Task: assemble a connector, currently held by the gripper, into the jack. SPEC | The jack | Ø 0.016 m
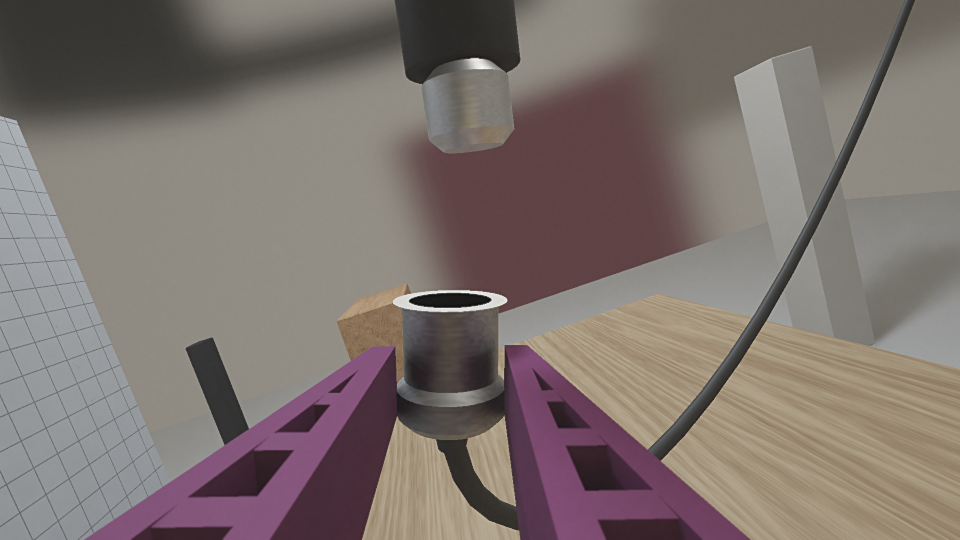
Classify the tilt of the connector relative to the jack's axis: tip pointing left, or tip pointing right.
right
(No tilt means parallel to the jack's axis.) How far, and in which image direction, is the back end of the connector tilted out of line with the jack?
7° to the left
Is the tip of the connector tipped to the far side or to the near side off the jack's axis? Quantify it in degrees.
far side, 1 degree
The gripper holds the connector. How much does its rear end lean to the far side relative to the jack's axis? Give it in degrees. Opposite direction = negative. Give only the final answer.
-1
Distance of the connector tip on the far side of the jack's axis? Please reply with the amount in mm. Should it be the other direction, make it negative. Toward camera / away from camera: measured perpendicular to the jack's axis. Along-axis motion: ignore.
-0.4
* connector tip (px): (473, 148)
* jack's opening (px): (450, 299)
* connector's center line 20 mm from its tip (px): (458, 33)
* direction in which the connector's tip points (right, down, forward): [0.13, 0.98, 0.15]
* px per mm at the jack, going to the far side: 1.0
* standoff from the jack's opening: 28.5 mm
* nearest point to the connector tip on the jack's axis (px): (448, 148)
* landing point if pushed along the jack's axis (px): (473, 300)
